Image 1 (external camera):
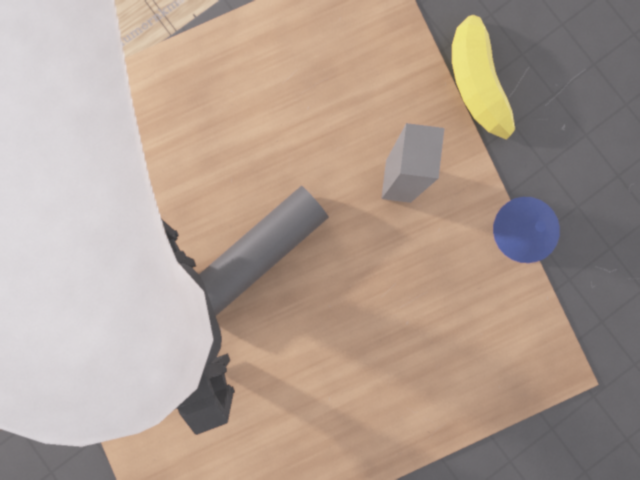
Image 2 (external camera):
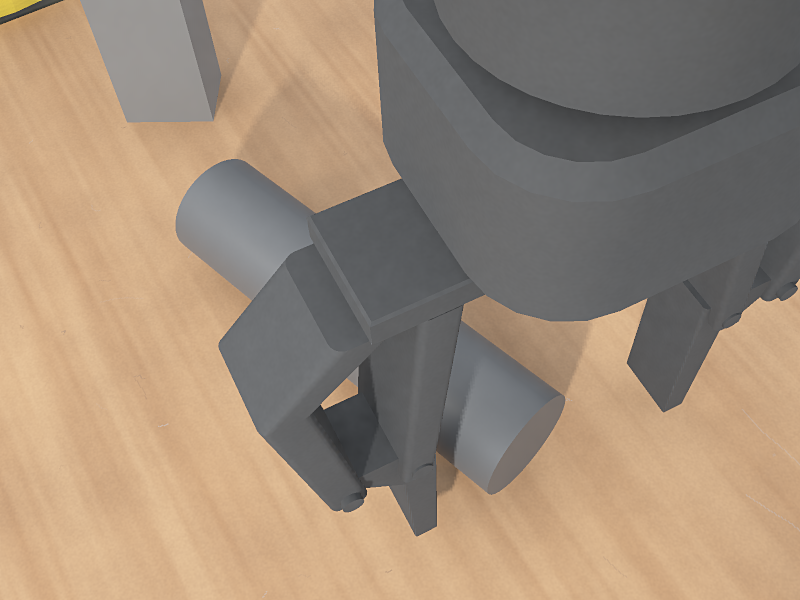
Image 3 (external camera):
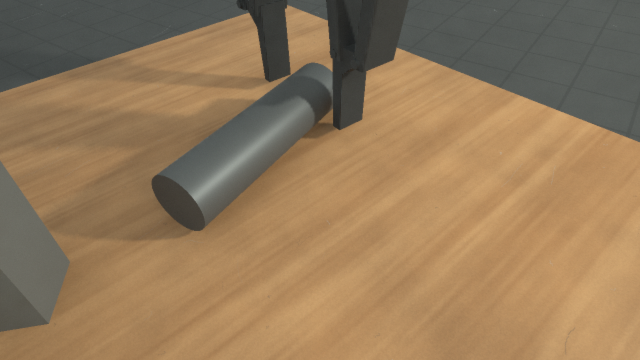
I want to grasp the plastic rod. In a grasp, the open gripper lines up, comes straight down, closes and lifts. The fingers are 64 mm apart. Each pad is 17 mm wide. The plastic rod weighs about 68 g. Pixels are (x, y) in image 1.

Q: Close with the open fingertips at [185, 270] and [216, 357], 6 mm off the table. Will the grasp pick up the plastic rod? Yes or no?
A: Yes
